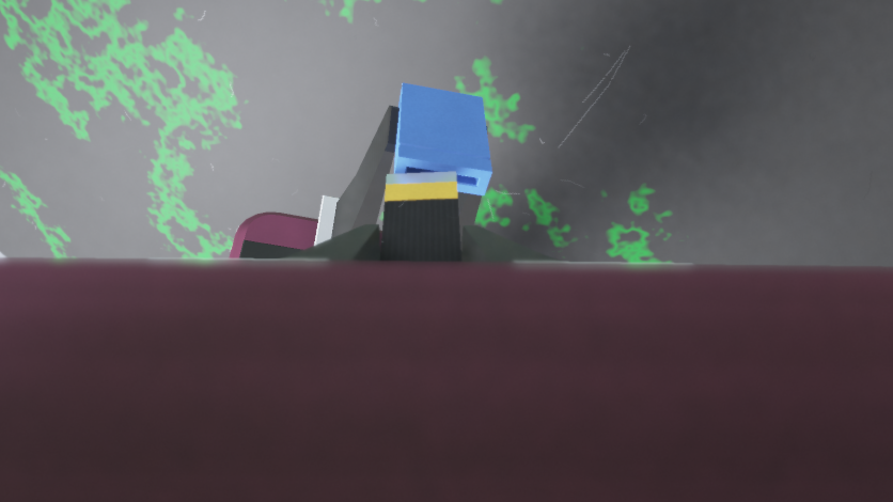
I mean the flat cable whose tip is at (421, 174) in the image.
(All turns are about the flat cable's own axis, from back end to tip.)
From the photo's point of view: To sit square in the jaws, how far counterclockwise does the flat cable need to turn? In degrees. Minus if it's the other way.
-3
